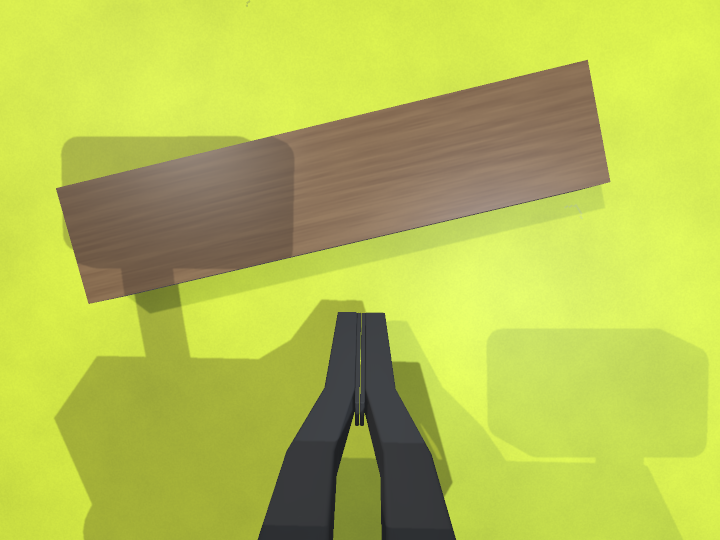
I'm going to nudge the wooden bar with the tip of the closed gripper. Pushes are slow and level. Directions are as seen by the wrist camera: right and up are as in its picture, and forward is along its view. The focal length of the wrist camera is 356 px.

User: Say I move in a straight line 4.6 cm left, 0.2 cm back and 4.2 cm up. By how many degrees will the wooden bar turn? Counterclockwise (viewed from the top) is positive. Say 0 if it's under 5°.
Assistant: -17

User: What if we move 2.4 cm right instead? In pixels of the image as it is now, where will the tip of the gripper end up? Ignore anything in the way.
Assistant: (427, 325)

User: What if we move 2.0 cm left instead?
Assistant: (303, 325)

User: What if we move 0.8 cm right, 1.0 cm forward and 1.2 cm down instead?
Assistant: (380, 351)
